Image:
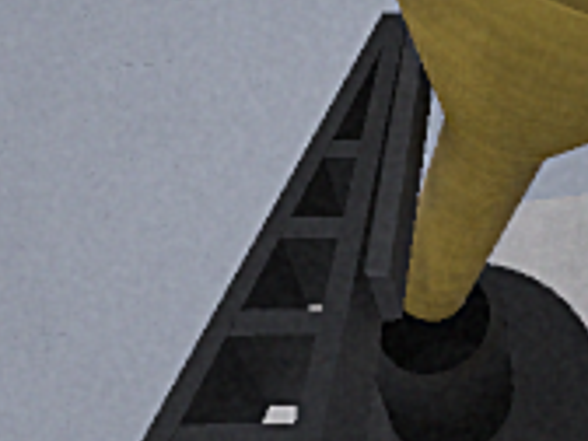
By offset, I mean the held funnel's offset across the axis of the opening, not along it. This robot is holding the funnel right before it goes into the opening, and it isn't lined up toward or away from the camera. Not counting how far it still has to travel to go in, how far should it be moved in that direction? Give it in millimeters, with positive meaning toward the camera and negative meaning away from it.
+2 mm

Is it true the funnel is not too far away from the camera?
No

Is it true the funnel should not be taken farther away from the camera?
Yes

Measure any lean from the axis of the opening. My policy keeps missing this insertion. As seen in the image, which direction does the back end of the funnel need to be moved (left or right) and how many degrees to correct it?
Left, 21 degrees
